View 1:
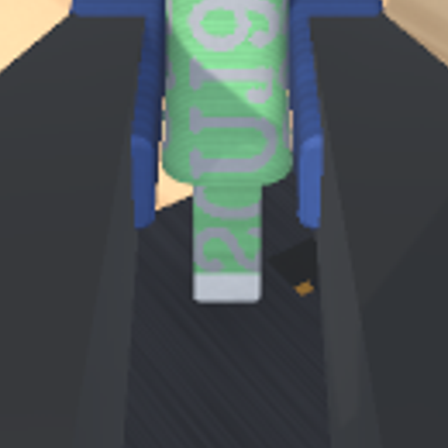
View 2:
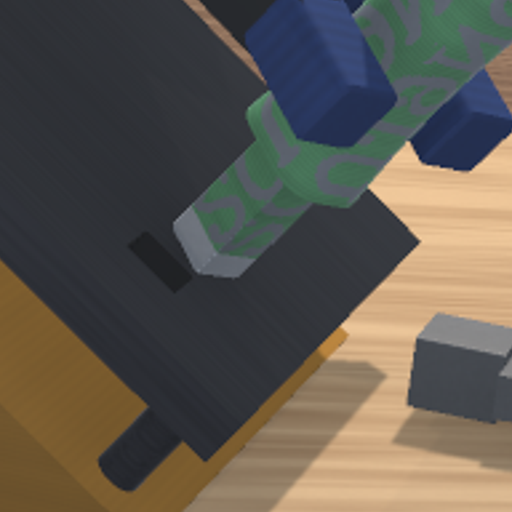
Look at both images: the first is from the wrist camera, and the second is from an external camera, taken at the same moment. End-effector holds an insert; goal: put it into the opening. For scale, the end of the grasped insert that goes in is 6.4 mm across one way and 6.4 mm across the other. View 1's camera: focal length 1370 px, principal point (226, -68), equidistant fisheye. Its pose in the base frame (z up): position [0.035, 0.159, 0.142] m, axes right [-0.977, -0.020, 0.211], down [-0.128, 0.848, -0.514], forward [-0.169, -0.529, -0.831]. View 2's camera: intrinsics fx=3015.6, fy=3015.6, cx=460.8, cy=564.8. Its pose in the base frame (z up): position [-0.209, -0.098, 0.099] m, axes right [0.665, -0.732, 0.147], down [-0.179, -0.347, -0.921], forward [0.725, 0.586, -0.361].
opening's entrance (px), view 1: (310, 263)
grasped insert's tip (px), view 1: (226, 282)
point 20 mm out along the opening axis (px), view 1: (297, 105)
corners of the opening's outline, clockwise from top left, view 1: (264, 259), (320, 233), (357, 267), (301, 295)
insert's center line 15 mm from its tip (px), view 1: (226, 157)
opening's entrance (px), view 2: (160, 261)
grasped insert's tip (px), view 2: (203, 252)
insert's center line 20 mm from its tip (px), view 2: (326, 130)
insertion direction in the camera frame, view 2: [-0.68, 0.63, 0.38]
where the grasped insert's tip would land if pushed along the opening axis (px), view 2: (199, 256)
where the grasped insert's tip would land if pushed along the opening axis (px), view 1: (227, 287)
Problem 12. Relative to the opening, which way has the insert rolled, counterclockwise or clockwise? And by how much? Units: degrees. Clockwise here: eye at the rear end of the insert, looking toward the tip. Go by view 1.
30° clockwise
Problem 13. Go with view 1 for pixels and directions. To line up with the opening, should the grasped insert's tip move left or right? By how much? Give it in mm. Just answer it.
8.7 mm right
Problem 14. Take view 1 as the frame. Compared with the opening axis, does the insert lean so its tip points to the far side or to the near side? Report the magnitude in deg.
5° to the near side
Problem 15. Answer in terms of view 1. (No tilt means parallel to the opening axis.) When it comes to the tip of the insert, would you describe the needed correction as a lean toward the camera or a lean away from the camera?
Away
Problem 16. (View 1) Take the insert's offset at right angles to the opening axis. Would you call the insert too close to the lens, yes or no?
Yes
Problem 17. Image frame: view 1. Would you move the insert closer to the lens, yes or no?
No
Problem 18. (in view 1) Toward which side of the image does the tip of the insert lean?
Left
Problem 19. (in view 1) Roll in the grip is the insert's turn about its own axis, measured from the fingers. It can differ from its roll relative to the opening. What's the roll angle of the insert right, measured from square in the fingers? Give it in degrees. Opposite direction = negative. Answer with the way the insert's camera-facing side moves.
0
